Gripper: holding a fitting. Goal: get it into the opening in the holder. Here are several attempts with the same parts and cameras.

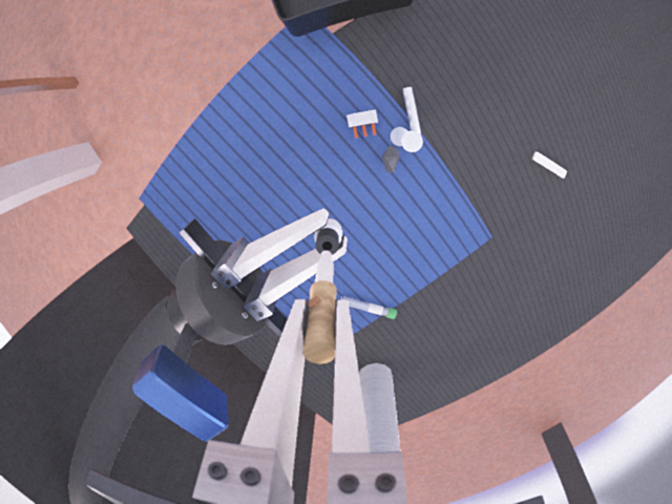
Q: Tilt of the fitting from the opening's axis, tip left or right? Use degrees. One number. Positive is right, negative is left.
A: 0

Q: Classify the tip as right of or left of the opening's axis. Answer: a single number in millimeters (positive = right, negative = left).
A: -0.1

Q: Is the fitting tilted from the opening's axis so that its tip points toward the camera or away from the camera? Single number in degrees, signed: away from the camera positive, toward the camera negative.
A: 0

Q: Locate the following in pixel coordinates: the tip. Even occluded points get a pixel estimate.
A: (326, 255)

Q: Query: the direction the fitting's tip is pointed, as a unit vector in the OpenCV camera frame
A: [0.01, -0.49, 0.87]

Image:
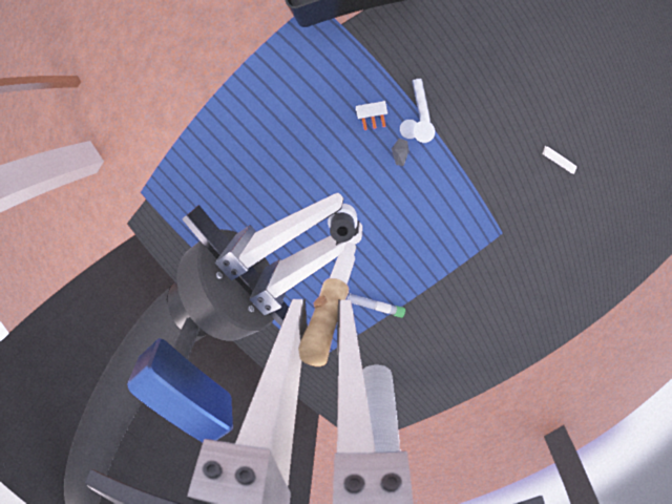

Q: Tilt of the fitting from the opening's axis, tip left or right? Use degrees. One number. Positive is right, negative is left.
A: +13

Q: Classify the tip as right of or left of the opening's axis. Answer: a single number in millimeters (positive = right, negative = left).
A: +4.4

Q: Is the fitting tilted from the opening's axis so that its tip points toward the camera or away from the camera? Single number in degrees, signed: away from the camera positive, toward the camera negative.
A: -8

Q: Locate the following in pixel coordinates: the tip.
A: (350, 246)

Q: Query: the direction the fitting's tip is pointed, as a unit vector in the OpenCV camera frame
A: [0.24, -0.59, 0.77]

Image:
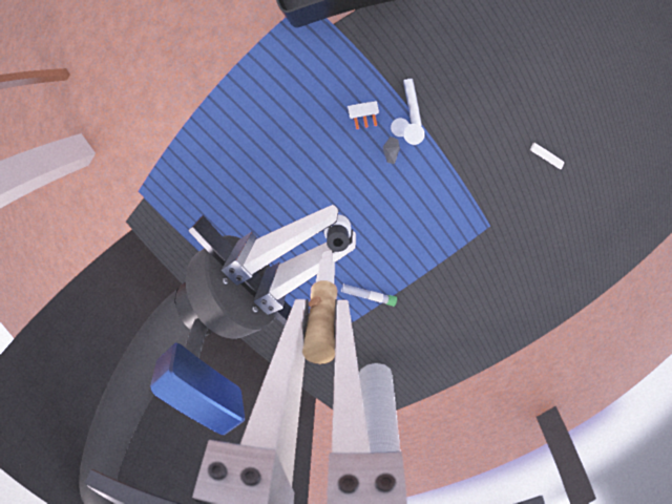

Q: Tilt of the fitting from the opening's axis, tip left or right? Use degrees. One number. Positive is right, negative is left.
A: +2

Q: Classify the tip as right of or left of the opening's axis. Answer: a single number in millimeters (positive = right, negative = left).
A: -6.3

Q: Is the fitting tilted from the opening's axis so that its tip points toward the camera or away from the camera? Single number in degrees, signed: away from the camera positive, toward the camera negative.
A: +3

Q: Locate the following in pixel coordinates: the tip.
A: (327, 255)

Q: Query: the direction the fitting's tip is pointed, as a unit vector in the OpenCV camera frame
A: [0.02, -0.49, 0.87]

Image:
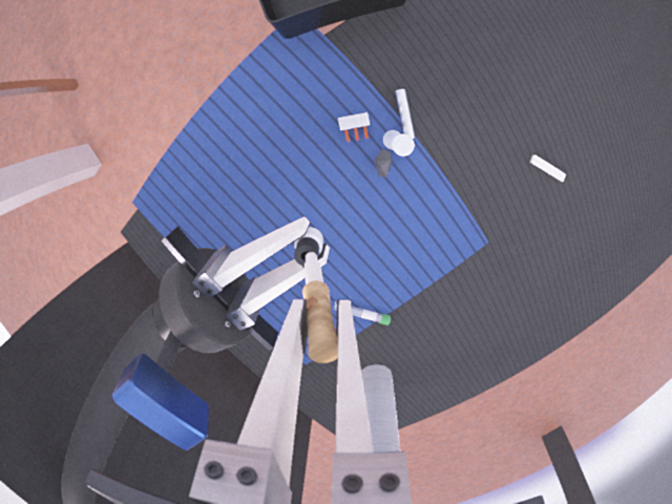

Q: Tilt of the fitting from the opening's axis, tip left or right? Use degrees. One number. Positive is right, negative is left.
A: -9

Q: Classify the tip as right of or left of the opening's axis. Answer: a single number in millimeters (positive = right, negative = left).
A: +3.1

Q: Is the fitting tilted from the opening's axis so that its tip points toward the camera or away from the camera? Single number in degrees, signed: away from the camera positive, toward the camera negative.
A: +2

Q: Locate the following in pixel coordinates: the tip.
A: (311, 256)

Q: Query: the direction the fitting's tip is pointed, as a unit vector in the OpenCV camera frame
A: [-0.14, -0.47, 0.87]

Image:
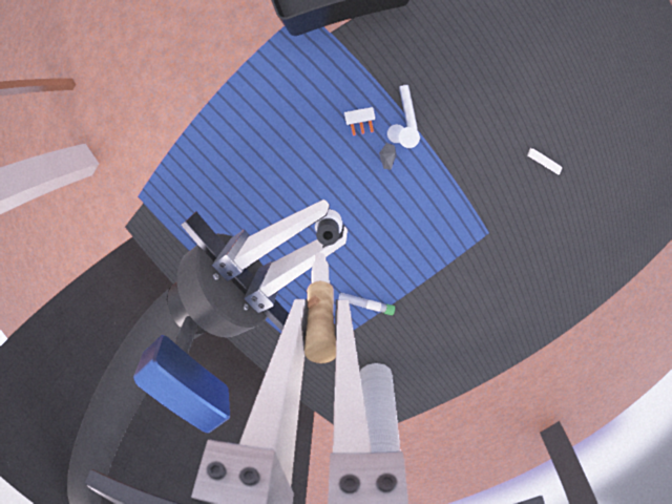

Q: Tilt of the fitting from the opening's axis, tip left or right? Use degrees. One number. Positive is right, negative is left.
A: -3

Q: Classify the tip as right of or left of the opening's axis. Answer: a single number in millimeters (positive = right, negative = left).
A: -3.6

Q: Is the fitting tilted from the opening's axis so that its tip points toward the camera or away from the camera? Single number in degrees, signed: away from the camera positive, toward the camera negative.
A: +1

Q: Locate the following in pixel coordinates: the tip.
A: (320, 257)

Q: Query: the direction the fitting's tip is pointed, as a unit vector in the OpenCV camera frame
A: [-0.05, -0.47, 0.88]

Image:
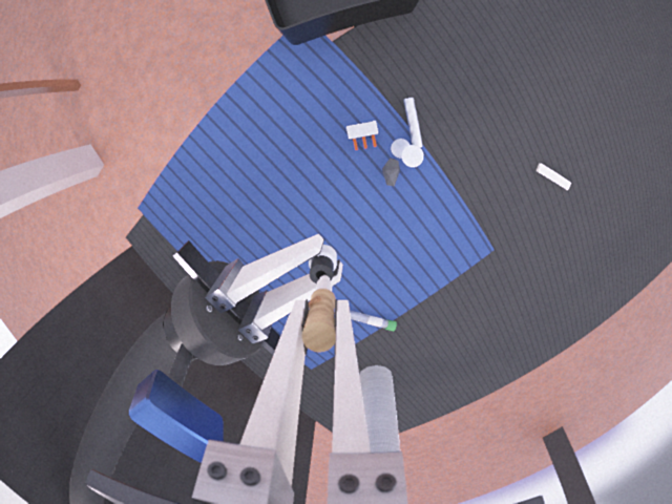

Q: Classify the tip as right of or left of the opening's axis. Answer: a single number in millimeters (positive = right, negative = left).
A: +2.7

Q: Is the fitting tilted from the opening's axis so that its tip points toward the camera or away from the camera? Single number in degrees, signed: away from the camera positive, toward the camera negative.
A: +18

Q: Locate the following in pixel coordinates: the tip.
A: (324, 280)

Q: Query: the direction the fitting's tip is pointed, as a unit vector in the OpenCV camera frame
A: [-0.01, -0.19, 0.98]

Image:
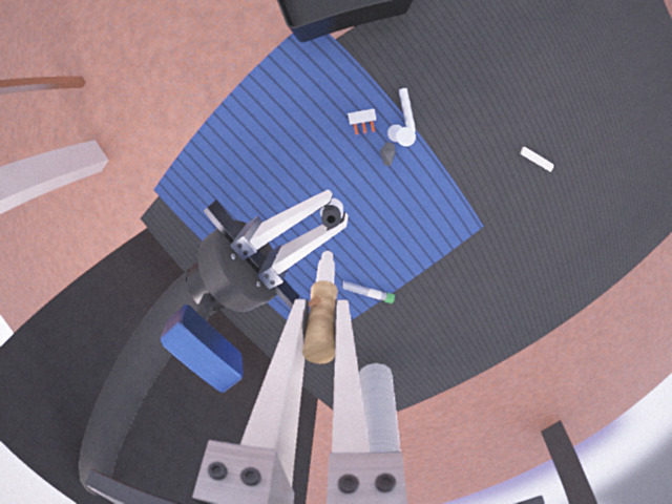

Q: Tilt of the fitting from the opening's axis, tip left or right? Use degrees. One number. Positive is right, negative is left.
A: 0

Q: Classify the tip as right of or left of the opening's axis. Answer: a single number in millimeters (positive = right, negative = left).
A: 0.0

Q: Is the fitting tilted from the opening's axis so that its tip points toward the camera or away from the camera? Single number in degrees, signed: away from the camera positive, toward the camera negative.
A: 0

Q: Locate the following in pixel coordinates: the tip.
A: (327, 255)

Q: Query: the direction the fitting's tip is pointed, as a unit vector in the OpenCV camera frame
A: [0.02, -0.49, 0.87]

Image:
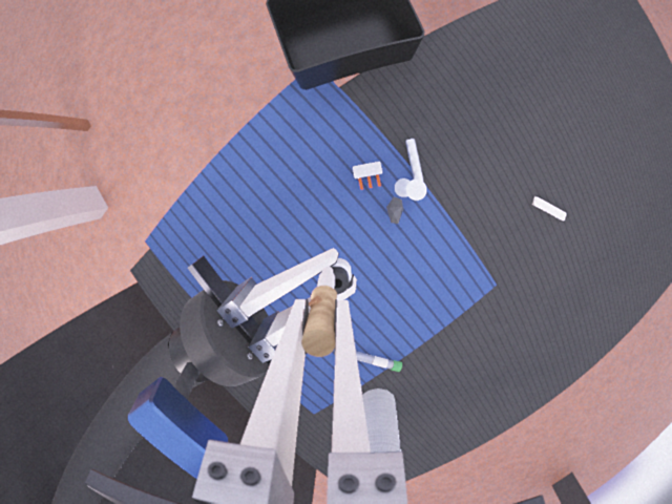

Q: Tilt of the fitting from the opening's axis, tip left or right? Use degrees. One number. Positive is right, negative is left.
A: 0

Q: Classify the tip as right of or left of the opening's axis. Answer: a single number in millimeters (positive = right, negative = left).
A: -6.4

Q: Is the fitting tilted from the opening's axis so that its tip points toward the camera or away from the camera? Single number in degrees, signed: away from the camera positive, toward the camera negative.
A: 0

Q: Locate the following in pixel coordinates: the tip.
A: (327, 271)

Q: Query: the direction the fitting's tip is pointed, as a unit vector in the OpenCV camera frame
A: [0.02, -0.30, 0.95]
